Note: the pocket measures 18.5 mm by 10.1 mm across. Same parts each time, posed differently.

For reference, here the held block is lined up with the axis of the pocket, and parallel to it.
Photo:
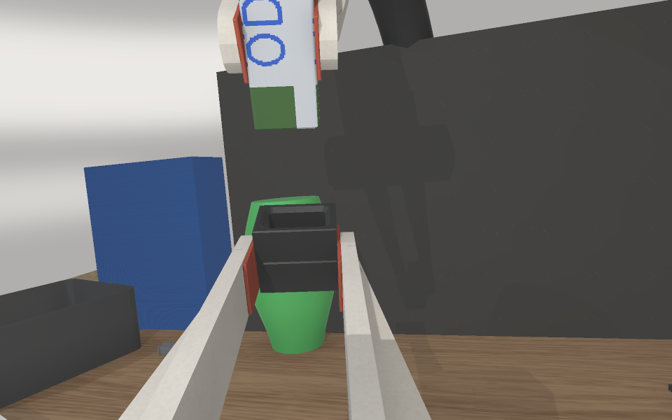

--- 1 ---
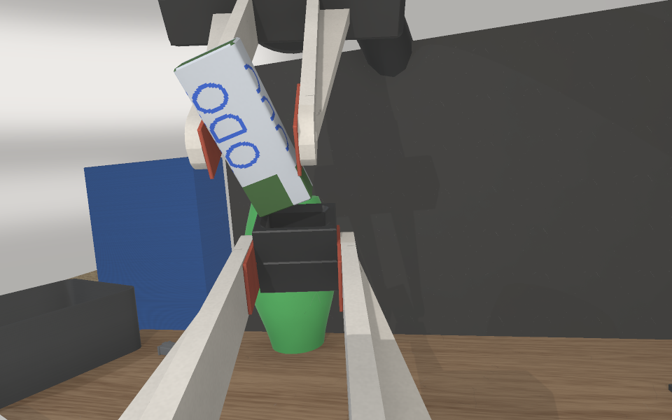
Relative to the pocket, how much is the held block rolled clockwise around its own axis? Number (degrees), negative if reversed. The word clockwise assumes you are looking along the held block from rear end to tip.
0
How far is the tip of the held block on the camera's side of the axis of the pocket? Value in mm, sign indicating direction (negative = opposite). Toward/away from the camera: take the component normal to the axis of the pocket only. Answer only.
-1
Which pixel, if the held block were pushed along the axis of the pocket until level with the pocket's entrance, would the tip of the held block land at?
[288, 214]
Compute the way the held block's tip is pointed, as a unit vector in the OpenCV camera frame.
[0.38, 0.79, 0.48]
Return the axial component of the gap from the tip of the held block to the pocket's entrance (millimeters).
5

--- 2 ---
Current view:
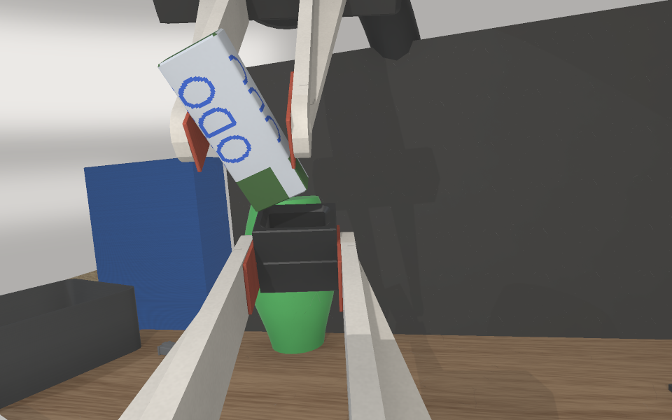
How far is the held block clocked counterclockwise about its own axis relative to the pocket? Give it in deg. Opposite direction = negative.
0
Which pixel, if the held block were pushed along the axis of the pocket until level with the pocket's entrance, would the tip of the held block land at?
[285, 217]
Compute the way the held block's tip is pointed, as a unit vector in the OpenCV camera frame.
[0.44, 0.77, 0.47]
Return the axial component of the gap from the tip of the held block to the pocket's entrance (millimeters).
8
